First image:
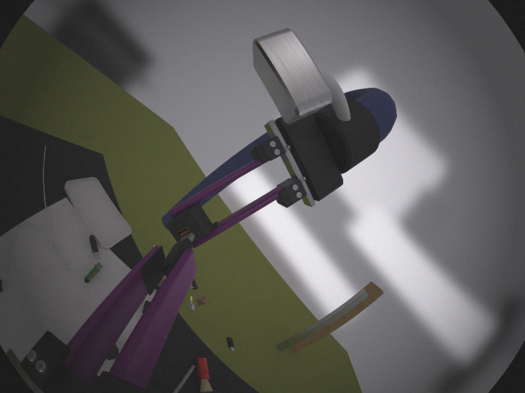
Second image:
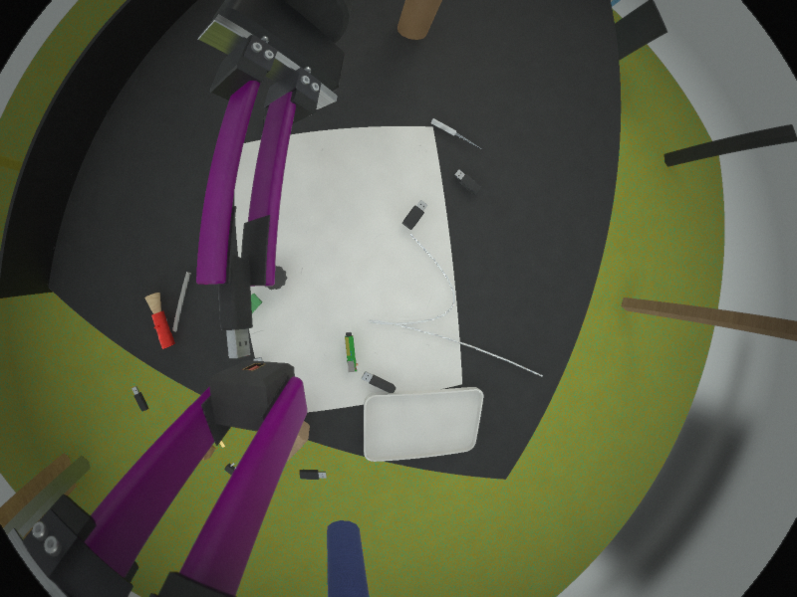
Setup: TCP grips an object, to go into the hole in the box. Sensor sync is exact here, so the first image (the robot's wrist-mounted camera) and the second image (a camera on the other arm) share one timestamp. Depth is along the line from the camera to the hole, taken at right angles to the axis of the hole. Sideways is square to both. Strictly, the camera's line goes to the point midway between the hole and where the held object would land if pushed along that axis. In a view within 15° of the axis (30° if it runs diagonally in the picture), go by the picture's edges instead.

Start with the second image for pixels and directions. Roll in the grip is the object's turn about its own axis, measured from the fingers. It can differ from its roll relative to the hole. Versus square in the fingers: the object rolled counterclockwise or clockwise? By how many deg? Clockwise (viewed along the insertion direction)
29 degrees counterclockwise
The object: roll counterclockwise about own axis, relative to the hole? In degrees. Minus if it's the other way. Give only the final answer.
1
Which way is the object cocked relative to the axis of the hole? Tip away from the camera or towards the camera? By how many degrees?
6 degrees towards
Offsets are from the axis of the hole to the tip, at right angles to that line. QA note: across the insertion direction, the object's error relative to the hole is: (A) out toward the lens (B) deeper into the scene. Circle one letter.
A
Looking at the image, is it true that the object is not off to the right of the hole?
Yes
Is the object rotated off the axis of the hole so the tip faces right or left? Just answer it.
right
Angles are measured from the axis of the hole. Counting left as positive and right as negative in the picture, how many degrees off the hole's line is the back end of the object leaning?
3°
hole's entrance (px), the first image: [183, 232]
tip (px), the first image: [188, 236]
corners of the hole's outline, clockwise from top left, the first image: [176, 233], [187, 227], [190, 232], [179, 237]
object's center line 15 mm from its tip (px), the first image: [182, 246]
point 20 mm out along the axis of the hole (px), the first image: [174, 243]
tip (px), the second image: [240, 356]
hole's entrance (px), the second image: [254, 366]
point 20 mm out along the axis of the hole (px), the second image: [252, 321]
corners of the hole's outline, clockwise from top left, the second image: [243, 369], [255, 363], [265, 364], [253, 370]
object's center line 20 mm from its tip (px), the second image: [236, 310]
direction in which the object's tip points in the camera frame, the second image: [0.09, 0.99, -0.06]
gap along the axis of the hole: 0.52 cm
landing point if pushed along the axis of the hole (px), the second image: [241, 368]
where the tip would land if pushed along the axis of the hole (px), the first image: [190, 234]
